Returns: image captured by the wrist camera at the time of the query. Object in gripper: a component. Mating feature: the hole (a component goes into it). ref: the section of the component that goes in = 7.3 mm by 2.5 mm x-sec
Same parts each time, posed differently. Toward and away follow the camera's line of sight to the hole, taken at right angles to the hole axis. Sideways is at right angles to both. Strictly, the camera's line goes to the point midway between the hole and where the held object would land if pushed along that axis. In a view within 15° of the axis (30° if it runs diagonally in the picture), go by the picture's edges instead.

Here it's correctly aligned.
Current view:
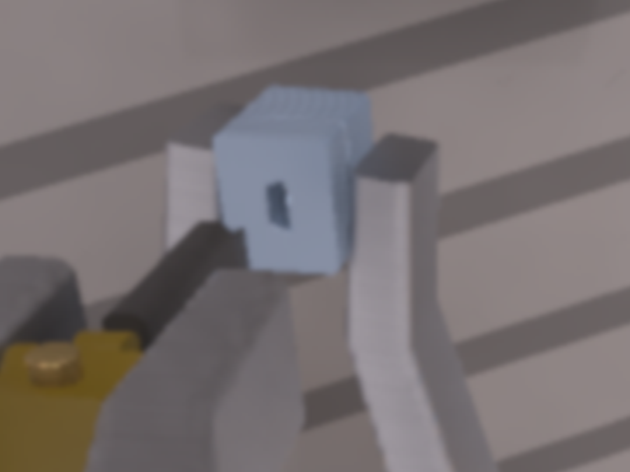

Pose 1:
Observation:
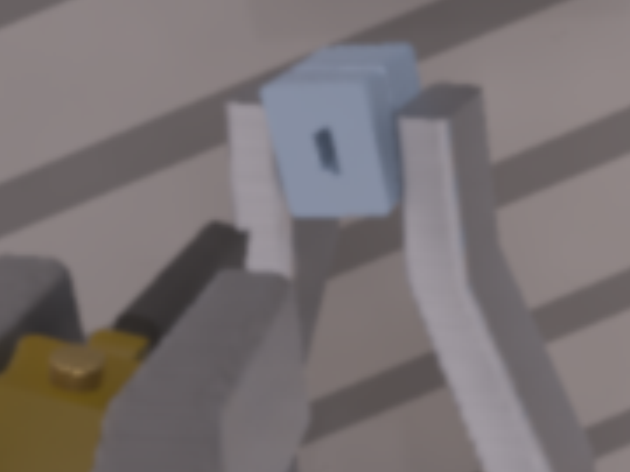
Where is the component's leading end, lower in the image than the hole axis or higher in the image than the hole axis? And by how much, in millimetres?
lower, 2.2 mm
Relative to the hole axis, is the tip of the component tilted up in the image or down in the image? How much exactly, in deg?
up, 4°
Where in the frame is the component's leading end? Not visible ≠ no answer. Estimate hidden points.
(239, 249)

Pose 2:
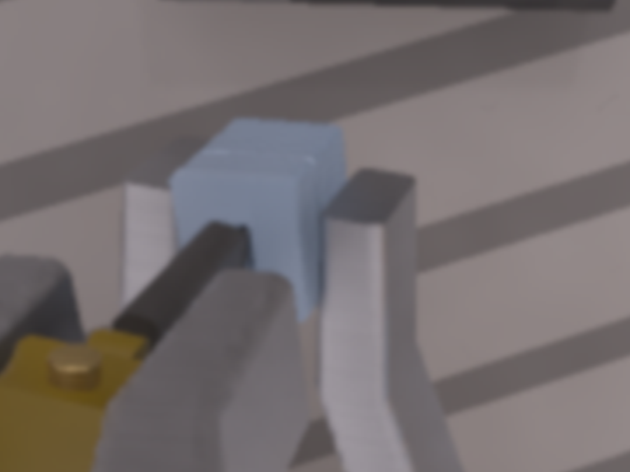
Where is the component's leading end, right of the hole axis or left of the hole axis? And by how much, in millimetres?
left, 0.1 mm
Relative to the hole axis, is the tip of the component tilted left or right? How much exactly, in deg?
0°
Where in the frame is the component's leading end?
(239, 249)

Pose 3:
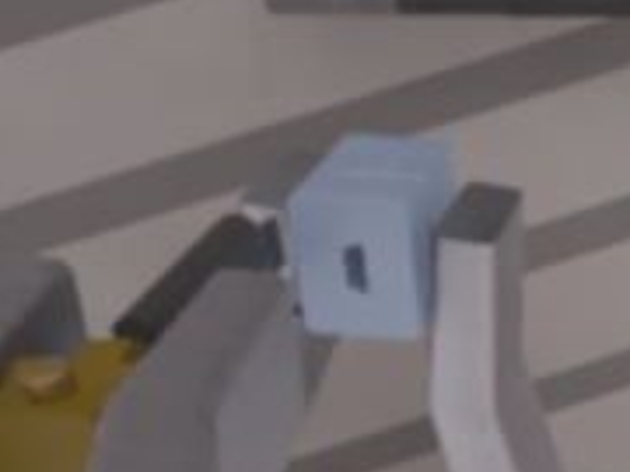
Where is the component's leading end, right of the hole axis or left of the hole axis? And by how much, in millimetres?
left, 10.9 mm
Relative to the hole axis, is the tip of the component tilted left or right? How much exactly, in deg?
right, 1°
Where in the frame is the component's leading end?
(273, 238)

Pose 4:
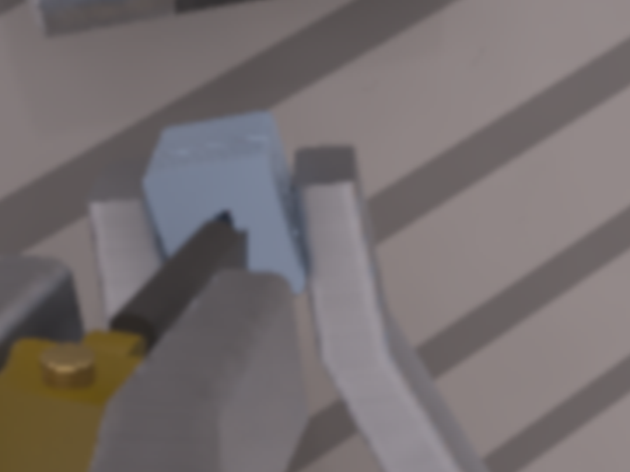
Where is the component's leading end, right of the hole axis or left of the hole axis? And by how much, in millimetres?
right, 2.0 mm
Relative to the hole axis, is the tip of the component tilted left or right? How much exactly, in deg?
right, 15°
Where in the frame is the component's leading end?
(239, 249)

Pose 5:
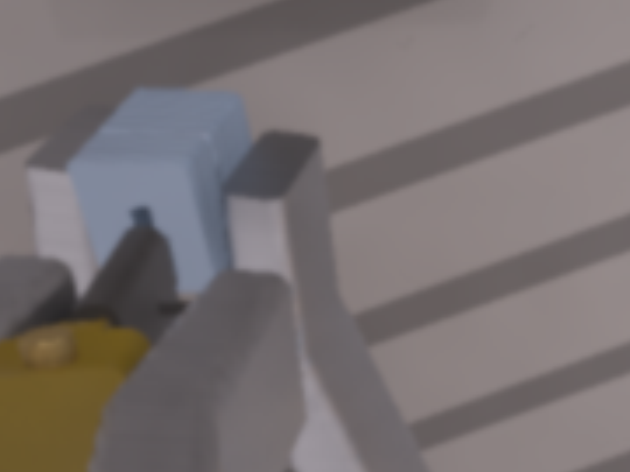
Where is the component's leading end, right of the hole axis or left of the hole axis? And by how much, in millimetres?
right, 4.4 mm
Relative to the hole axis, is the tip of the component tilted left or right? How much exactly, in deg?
left, 2°
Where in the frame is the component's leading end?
(165, 259)
